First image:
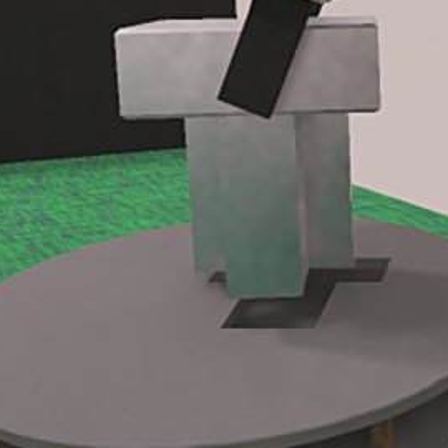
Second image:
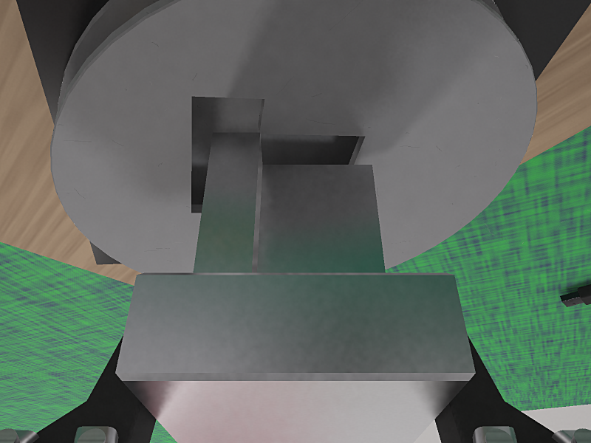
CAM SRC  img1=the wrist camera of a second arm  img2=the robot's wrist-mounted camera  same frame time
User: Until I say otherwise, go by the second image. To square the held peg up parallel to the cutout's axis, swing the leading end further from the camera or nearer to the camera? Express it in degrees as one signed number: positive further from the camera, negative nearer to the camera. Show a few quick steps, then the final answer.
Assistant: If it were straight, the held peg would be seen about 52° from end-on
It's seen about 50° from end-on
Its back end leans 52 - 50 = 2° nearer to the camera, so its leading end points further from the camera
Final answer: -2
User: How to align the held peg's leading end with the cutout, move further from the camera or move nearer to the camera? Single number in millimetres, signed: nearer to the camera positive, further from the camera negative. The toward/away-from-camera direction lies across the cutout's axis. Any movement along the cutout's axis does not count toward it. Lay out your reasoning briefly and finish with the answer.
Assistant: The second image: leading end at [295, 185], cutout at [275, 163]
The first image: leading end at [271, 277], cutout at [288, 290]
Let g be the gap along the axis, d the offset away from the second image's camera, and s the offset to the right in the second image
s ≈ 4.5 mm
In the second image it looks 7.1 mm out along the axis: 0.76 g + 0.65 d - 0.01 s = 7.1
In the first image it looks -4.0 mm across the axis (right is positive): -1.0 d + 0.01 s = -4.0
Solving: g = 5.9 mm, d = 4.0 mm
Final answer: 4.0
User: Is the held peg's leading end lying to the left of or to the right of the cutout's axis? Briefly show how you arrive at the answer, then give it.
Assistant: Leading end at [295, 185], cutout at [275, 163]
Gap along the axis ≈ 6.0 mm
Pushed straight in, it lands at [292, 169]
Its miss has a component of 15.4 px to the right
Scale that way ≈ 3.44 px/mm
Offset = 15.4 / 3.44 = 4.5 mm
Final answer: Right
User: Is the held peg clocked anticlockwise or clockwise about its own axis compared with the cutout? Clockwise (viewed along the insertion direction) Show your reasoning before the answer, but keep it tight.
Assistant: Across its leading end, its midline runs from [222, 185] to [368, 185]
Matched to the cutout, that would run from [222, 177] to [365, 193]
So it's rolled about 10° anticlockwise
Final answer: Anticlockwise
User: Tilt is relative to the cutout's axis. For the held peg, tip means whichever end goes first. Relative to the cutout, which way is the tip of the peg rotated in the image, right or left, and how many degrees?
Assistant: Right, 8 degrees
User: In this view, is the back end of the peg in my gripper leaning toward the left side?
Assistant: Yes
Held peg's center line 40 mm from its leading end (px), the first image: [263, 122]
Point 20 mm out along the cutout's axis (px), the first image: [282, 219]
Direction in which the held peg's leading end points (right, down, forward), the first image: [0.02, 0.98, 0.20]
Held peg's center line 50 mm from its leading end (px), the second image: [295, 354]
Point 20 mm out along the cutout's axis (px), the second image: [284, 220]
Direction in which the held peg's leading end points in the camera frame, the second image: [0.00, -0.81, 0.58]
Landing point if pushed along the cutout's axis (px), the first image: [274, 298]
